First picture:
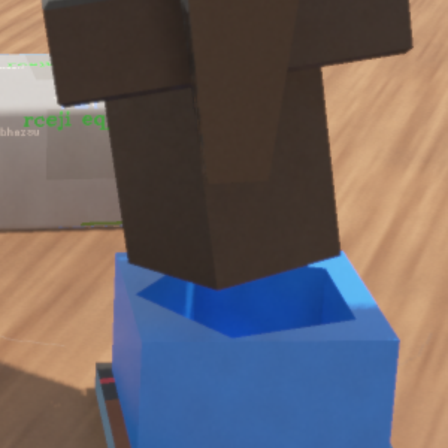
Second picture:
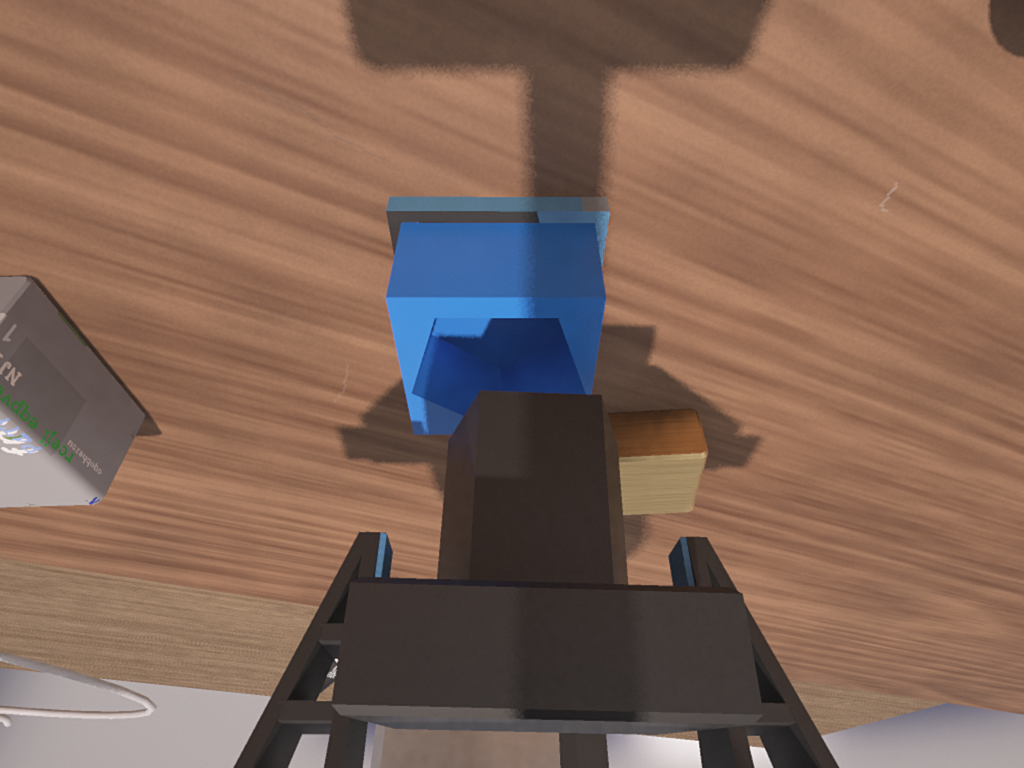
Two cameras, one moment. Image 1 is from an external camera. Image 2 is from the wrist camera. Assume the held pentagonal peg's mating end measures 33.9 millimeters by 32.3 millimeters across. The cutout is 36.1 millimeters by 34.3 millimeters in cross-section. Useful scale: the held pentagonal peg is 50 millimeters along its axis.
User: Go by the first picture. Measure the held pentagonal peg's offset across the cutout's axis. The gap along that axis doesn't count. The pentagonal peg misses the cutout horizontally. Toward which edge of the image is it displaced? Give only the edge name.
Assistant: left
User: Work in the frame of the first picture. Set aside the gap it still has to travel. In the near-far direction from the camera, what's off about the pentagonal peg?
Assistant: It's too near the camera.
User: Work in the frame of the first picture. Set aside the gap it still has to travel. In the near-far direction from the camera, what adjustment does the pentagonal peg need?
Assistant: Move it farther from the camera.
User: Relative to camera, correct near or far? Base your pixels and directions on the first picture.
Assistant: Far
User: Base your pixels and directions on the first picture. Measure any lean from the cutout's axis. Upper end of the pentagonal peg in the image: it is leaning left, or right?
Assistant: left
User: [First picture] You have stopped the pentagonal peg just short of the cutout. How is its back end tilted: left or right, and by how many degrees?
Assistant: Left, 10°
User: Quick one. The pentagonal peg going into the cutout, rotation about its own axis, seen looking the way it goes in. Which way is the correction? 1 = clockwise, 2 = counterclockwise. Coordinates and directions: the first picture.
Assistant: 2
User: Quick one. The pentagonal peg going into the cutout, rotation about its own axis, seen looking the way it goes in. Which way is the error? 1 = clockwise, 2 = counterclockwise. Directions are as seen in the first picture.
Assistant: 1
